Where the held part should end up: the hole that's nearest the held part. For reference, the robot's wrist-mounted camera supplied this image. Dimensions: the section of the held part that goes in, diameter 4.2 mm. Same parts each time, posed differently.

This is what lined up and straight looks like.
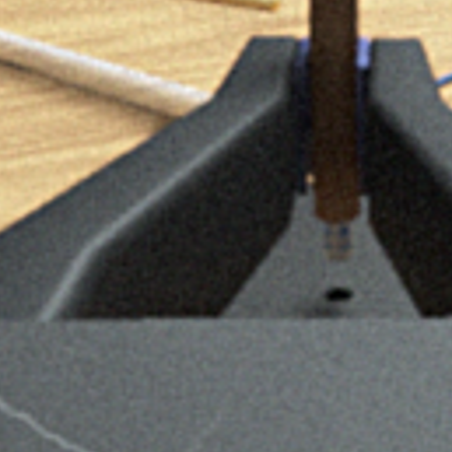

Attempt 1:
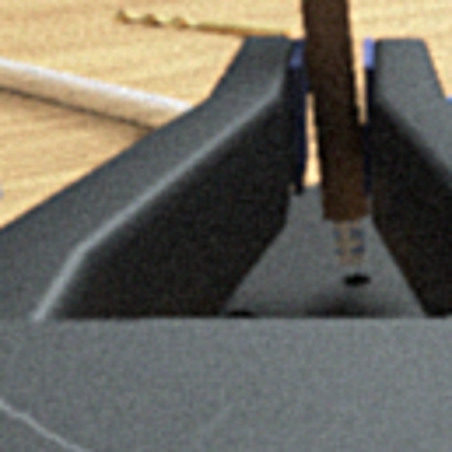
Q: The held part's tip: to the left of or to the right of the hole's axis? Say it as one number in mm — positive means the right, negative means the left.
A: -1
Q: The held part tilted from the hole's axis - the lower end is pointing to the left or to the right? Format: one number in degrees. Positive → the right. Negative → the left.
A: 4
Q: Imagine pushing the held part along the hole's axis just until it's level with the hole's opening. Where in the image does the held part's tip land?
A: (352, 288)

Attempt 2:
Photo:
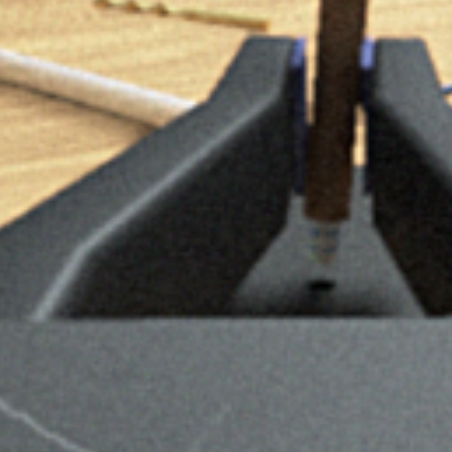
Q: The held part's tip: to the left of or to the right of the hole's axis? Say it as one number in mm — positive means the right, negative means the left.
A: 0
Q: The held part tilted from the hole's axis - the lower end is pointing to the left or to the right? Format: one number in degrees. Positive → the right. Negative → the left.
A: -5
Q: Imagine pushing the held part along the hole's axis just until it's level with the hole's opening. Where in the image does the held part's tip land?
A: (323, 275)

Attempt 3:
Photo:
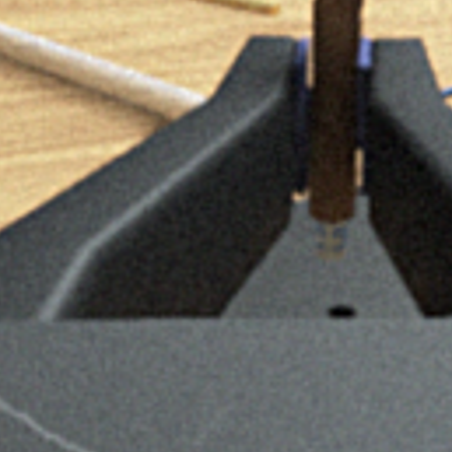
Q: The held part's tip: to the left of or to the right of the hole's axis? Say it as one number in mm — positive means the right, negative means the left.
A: -2
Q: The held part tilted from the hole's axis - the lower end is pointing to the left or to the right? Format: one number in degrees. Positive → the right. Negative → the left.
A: 0
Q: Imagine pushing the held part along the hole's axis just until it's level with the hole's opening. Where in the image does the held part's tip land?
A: (328, 315)

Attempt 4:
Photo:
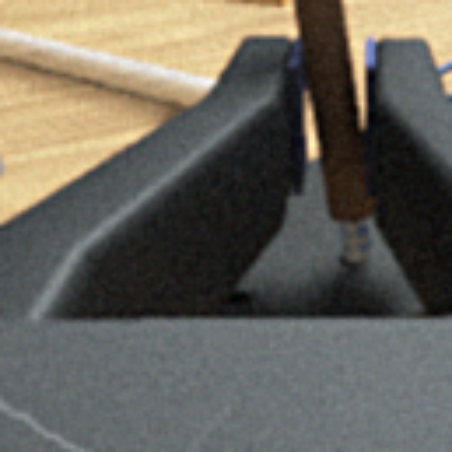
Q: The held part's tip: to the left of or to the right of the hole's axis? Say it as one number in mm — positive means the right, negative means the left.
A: 1
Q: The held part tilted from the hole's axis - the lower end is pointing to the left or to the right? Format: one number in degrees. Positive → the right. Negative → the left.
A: 6
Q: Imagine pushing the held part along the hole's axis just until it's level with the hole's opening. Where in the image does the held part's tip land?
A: (359, 264)

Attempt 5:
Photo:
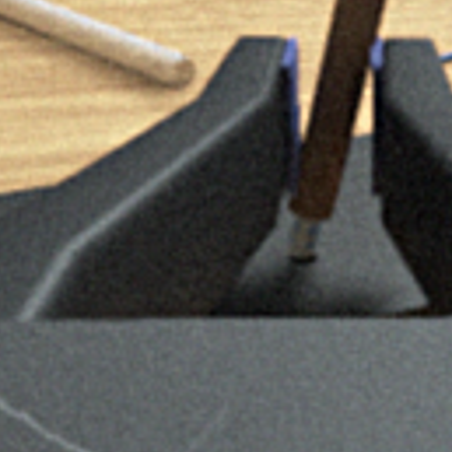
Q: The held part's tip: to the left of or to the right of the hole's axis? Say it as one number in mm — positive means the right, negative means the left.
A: -1
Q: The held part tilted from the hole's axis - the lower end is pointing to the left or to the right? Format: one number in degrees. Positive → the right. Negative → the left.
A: -8
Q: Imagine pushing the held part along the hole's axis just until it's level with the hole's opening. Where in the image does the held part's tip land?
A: (299, 260)

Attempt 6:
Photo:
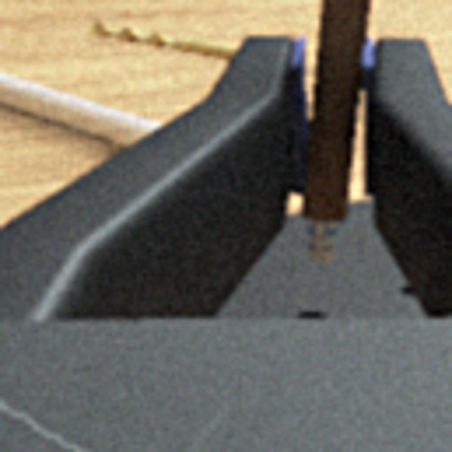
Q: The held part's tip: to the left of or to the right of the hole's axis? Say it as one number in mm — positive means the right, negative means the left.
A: 1
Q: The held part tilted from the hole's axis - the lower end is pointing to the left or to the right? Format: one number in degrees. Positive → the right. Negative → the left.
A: -4
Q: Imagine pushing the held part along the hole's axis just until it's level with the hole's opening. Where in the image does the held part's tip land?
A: (317, 320)

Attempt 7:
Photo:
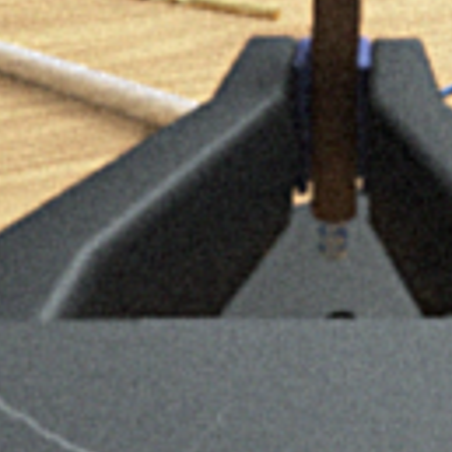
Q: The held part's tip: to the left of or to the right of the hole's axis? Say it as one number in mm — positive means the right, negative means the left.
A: -1
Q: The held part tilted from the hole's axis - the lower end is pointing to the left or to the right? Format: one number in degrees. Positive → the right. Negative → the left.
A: -2
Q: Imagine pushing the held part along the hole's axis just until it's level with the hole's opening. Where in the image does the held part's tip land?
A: (334, 306)
